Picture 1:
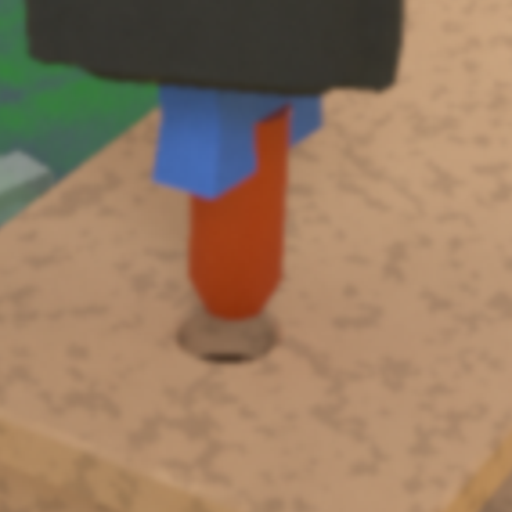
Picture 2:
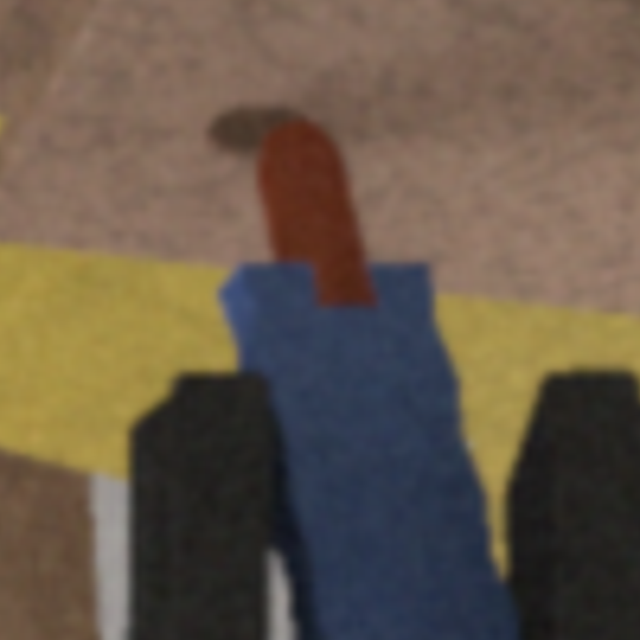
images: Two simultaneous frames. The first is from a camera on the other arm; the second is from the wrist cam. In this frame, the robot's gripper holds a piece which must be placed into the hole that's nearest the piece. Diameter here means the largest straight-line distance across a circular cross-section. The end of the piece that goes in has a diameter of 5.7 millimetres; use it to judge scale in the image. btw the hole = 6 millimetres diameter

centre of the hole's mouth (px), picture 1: x=227, y=331
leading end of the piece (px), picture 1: x=233, y=307
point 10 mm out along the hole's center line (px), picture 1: x=230, y=188
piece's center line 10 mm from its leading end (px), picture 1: x=240, y=155
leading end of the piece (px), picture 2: x=292, y=135
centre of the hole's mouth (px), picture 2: x=257, y=132
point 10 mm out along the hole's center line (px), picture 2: x=269, y=276
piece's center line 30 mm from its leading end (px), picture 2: x=393, y=581
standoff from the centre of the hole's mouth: 0.4 mm
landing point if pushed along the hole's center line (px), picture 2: x=291, y=130
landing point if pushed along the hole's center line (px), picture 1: x=233, y=312
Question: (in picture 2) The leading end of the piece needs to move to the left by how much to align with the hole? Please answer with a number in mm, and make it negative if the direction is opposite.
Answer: 2.1
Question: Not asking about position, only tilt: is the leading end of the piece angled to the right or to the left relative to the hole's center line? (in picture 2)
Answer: left
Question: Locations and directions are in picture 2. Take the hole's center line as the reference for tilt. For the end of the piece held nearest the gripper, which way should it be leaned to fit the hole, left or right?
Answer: left
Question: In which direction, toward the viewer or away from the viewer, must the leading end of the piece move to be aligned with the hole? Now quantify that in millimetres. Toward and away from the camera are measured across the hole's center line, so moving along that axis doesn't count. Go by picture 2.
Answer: toward, 0.2 mm
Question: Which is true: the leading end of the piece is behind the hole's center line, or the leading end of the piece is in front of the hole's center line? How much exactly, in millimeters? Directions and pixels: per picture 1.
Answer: behind, 2.1 mm
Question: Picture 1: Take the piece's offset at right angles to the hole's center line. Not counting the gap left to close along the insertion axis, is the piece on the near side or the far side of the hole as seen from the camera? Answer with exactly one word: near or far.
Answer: far
